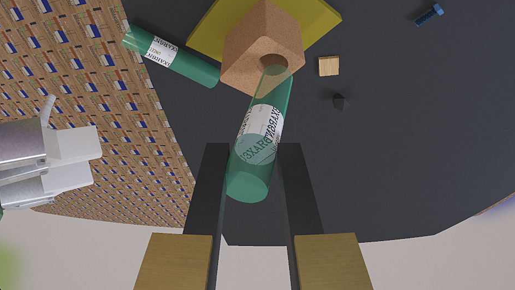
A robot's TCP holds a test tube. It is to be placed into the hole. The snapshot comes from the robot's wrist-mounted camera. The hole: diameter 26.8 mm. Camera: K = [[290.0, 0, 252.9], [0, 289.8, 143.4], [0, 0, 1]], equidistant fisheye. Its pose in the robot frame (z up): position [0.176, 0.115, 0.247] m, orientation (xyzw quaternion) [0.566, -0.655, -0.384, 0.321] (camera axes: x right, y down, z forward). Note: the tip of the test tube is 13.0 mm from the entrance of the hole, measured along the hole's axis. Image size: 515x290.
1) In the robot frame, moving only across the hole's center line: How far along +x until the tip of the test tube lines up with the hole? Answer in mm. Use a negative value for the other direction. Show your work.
Move right ≈ -3.7 mm, along [-0.06, -1.00, 0.00]
Move farther from the camera ≈ -2.1 mm, along [-1.00, 0.06, 0.00]
x: -3.7 × -0.06 + -2.1 × -1.0 = 2.3 mm
Answer: 2.3
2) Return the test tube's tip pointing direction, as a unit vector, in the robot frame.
[-0.32, -0.15, -0.93]
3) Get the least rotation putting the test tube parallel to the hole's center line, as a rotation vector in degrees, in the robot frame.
[9, -19, 0]
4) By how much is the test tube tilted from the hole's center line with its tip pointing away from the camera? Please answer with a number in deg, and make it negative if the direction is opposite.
18
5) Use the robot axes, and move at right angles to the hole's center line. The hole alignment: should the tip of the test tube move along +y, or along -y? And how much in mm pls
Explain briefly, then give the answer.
Move right ≈ -3.7 mm, along [-0.06, -1.00, 0.00]
Move farther from the camera ≈ -2.1 mm, along [-1.00, 0.06, 0.00]
y: -3.7 × -1.0 + -2.1 × 0.06 = 3.6 mm
Answer: 3.6 mm +y
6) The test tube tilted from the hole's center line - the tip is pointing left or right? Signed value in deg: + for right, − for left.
10
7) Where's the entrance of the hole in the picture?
(272, 65)
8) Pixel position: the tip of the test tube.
(277, 77)
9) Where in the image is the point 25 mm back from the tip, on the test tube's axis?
(272, 93)
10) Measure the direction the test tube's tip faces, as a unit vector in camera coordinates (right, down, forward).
[0.21, -0.66, 0.72]
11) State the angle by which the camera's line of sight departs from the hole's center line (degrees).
44
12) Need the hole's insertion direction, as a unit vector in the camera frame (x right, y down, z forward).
[0.01, -0.87, 0.50]
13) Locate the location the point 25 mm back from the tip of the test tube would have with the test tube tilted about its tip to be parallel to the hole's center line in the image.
(278, 101)
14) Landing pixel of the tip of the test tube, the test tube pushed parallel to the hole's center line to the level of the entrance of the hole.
(276, 66)
